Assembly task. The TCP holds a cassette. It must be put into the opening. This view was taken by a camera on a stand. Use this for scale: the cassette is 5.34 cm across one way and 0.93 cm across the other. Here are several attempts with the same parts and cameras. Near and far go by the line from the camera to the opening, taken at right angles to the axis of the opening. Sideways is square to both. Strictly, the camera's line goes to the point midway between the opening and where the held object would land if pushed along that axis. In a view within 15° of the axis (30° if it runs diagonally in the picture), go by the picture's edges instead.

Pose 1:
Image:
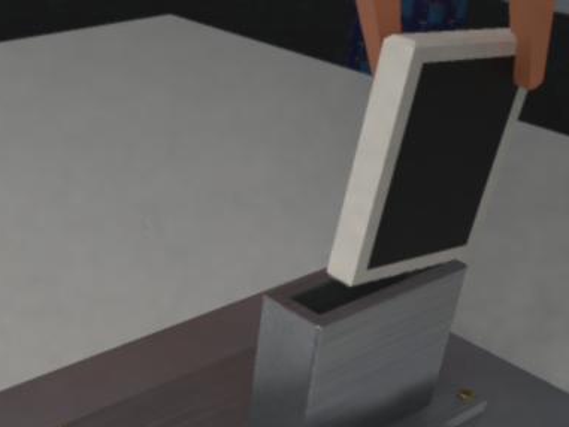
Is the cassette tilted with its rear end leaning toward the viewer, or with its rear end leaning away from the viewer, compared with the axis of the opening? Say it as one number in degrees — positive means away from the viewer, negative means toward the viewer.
4

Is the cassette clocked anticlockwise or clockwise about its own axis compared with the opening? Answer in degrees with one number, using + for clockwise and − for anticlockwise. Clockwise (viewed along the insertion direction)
2

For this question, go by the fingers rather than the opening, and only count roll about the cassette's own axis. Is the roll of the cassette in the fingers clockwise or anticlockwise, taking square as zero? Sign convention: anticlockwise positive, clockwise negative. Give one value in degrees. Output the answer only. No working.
31
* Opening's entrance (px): [368, 279]

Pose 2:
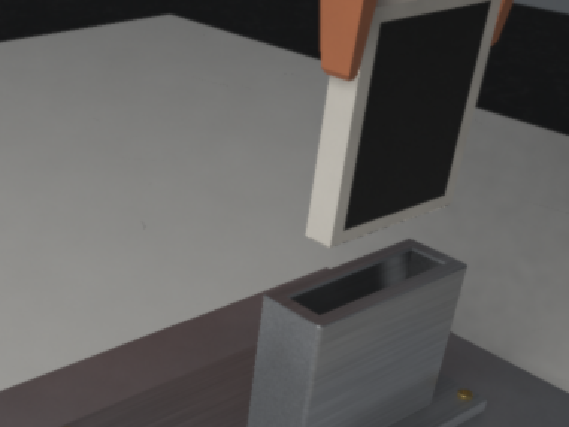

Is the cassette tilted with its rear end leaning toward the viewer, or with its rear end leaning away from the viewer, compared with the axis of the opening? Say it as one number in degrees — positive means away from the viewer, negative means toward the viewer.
0

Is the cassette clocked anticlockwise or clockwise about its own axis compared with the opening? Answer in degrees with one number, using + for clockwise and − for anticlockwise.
0

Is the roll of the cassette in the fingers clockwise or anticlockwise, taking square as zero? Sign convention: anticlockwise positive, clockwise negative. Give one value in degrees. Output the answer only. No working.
0
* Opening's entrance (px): [368, 279]

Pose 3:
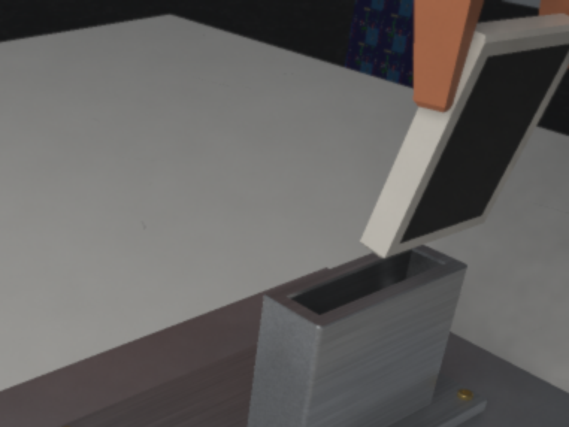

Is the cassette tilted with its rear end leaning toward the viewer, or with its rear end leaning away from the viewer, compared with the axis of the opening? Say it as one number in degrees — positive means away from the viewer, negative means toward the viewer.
-2

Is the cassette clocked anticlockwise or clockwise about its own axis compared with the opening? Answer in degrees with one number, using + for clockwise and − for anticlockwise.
-3

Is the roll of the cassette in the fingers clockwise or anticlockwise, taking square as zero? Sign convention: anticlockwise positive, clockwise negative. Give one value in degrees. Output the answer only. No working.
0
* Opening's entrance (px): [368, 279]

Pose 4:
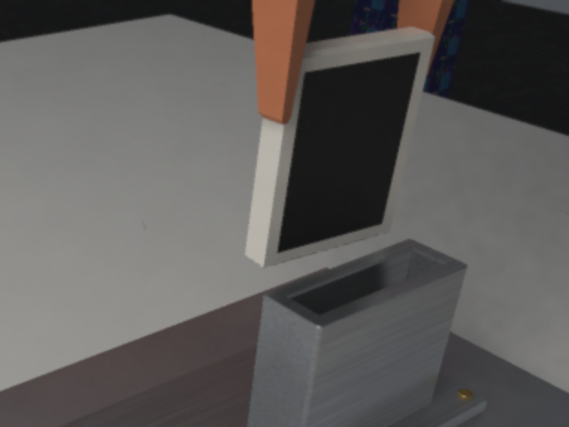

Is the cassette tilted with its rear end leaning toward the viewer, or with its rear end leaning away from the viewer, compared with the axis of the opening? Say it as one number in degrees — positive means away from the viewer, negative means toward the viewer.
-1

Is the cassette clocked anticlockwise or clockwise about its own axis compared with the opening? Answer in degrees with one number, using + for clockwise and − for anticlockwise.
5

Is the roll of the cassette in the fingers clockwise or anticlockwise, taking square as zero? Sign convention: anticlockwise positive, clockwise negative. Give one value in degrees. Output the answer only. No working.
-5
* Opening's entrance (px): [368, 279]

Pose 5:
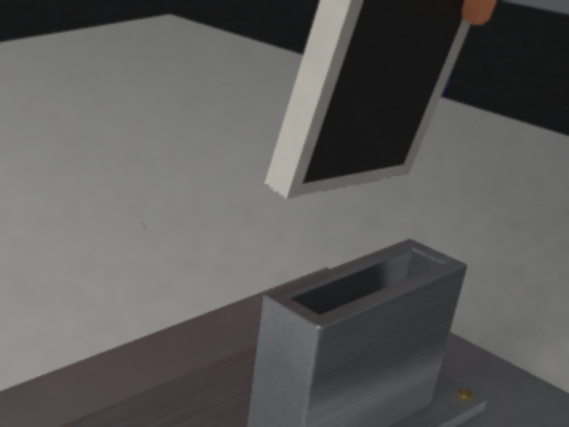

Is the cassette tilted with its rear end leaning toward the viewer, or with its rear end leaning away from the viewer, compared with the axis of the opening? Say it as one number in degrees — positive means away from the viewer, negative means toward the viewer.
-1

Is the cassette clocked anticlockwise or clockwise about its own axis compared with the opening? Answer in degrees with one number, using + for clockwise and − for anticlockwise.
1
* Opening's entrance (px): [368, 279]

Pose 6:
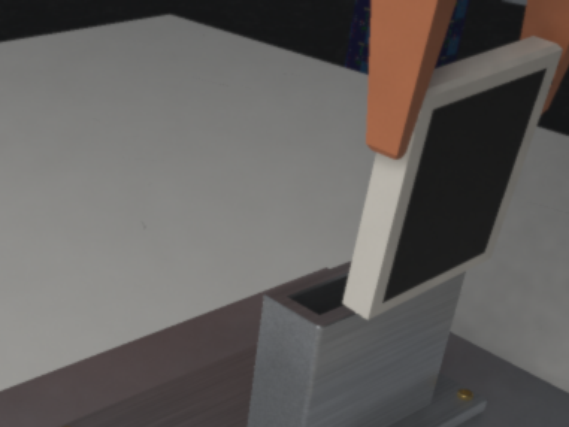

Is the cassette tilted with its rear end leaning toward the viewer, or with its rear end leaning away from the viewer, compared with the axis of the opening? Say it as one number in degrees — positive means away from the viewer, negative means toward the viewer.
-6

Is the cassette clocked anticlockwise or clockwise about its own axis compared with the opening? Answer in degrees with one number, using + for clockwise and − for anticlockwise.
0

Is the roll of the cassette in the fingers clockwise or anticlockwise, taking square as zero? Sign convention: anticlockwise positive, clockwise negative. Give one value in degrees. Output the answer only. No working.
0
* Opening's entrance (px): [368, 279]
